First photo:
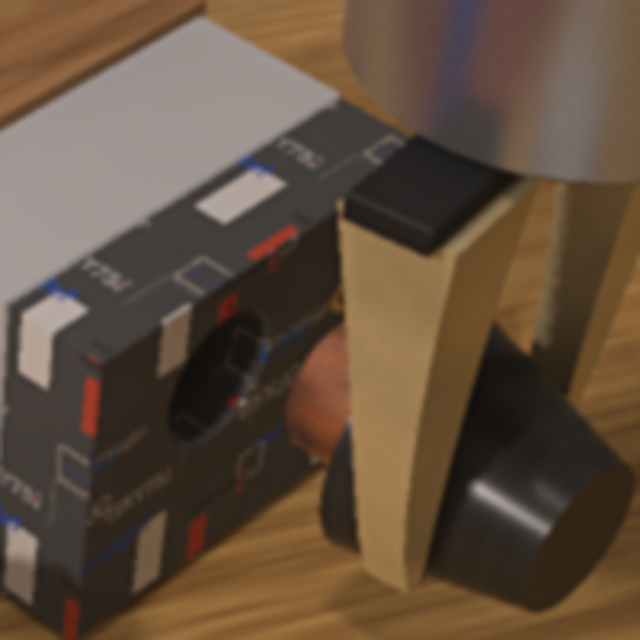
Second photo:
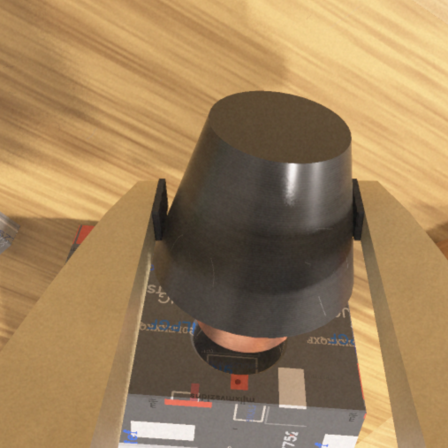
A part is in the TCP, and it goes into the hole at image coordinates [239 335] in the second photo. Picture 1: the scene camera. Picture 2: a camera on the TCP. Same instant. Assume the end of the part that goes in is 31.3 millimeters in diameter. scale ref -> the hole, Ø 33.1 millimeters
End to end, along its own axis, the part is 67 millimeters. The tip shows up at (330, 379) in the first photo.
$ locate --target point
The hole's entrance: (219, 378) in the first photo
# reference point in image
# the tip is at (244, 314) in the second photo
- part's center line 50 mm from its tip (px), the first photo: (513, 496)
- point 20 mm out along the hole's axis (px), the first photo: (287, 421)
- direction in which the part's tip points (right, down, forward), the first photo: [-0.69, -0.56, 0.46]
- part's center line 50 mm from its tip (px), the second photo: (269, 182)
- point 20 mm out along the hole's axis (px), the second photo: (245, 296)
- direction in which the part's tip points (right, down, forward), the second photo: [-0.14, 0.79, 0.59]
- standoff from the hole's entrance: 2.88 cm
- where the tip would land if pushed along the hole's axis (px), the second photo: (235, 374)
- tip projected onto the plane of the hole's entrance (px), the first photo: (230, 317)

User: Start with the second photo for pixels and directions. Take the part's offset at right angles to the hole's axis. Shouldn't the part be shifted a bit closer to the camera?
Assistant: No

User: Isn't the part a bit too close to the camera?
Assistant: Yes

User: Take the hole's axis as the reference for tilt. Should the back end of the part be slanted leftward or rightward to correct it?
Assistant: It should be slanted leftward.

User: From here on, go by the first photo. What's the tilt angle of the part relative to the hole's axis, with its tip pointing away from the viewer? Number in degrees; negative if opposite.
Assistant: 1
